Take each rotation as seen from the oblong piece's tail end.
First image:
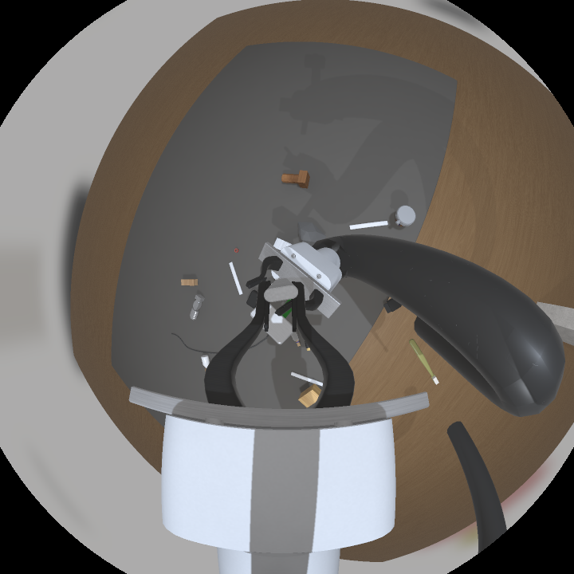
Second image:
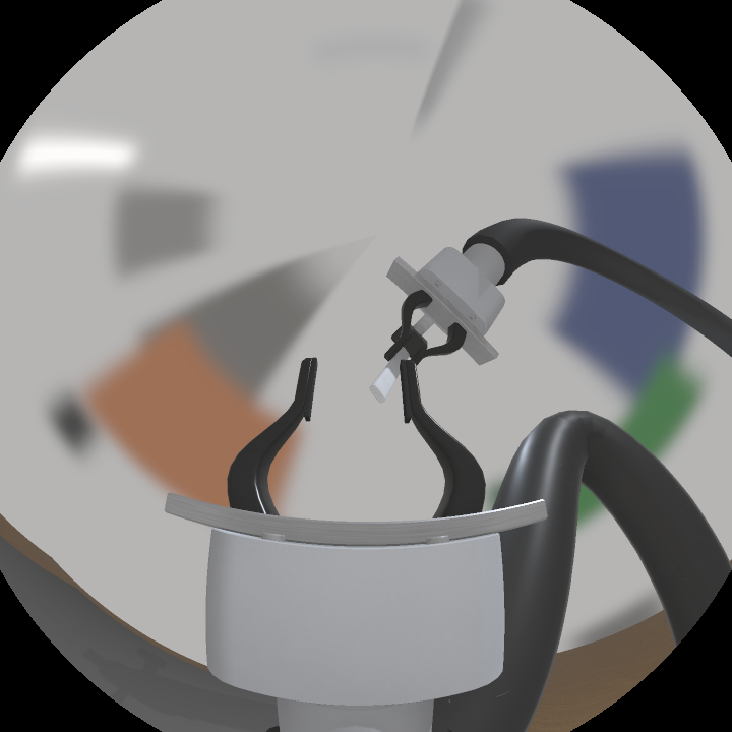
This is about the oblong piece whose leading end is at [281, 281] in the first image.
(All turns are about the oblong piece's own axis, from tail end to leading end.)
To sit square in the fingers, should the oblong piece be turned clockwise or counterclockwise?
clockwise
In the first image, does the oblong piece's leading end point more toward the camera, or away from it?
away
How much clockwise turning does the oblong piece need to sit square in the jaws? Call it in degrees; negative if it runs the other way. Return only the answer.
10
